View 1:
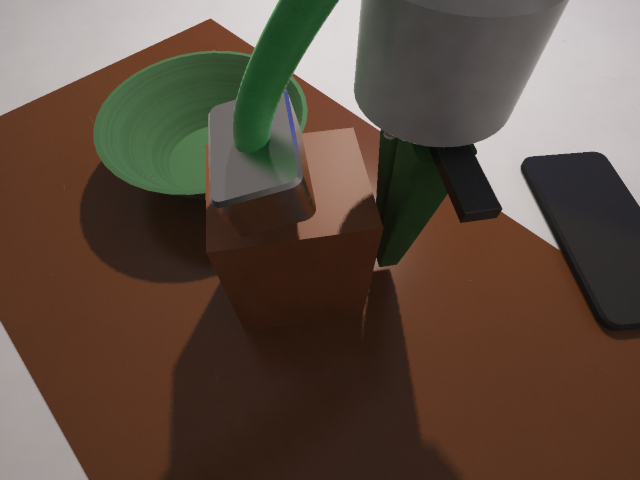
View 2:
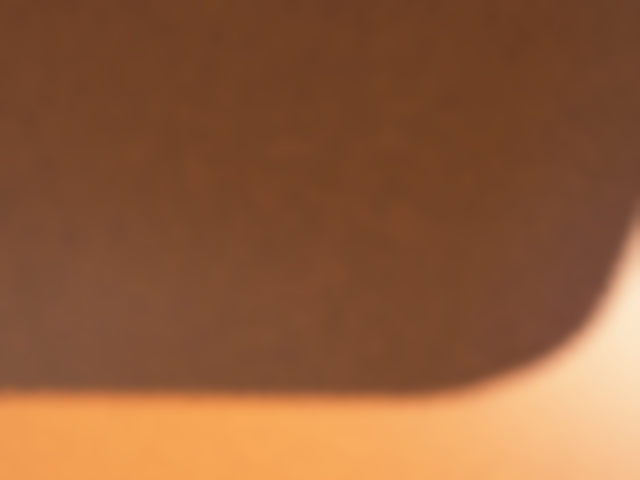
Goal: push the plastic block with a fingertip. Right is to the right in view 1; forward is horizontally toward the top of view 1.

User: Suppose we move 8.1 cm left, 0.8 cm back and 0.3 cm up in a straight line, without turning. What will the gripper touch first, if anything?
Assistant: The plastic block
